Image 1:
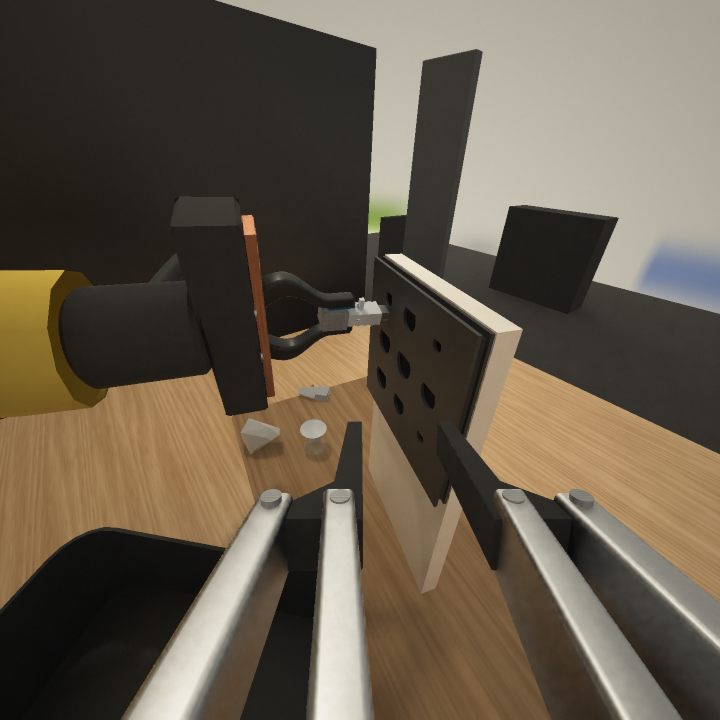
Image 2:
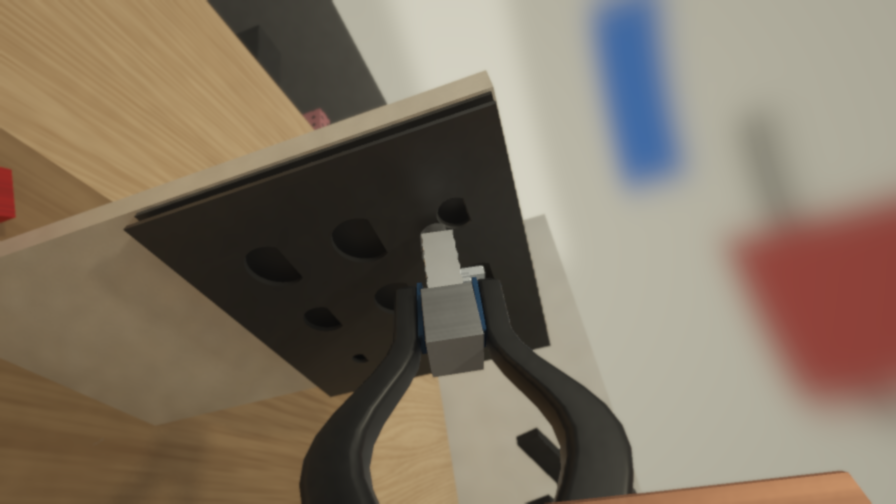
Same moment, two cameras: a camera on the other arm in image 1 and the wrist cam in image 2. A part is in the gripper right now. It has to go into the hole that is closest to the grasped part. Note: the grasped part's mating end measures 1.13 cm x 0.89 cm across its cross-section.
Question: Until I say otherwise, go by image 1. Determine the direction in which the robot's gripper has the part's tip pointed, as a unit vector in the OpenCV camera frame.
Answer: [0.94, -0.09, 0.32]
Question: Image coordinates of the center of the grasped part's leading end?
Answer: (386, 312)
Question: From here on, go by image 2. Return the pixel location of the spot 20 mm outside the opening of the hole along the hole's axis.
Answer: (462, 255)
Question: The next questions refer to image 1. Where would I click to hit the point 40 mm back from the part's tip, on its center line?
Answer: (331, 315)
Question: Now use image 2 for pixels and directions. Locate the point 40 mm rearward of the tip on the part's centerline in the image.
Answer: (452, 332)
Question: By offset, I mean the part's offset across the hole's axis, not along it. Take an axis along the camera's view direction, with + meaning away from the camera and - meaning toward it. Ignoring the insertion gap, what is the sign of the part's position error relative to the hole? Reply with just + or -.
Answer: +
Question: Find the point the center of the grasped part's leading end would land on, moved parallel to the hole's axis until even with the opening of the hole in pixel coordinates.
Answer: (436, 230)
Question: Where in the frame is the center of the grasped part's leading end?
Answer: (436, 235)
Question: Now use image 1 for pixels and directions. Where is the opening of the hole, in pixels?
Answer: (388, 298)
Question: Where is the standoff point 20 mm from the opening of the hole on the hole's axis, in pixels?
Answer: (361, 300)
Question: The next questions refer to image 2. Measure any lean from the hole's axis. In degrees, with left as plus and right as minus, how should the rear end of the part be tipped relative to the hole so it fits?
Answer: +3°
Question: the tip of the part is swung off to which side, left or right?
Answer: left
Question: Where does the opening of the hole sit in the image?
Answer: (455, 213)
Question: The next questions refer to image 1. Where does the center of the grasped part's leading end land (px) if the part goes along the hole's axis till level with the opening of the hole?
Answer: (389, 312)
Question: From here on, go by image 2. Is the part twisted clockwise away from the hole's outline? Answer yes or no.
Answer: Yes
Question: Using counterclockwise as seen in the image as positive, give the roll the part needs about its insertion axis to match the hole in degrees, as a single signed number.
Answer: 14
